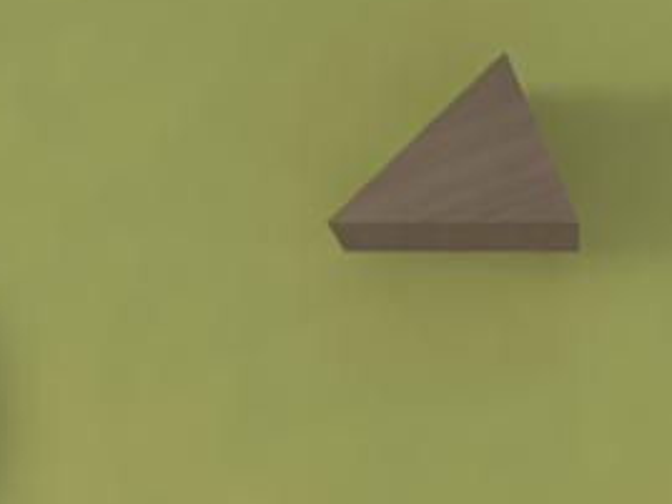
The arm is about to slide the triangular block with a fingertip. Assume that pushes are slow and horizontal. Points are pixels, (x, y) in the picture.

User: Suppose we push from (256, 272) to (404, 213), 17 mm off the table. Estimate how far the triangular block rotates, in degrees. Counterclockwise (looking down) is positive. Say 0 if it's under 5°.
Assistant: 0
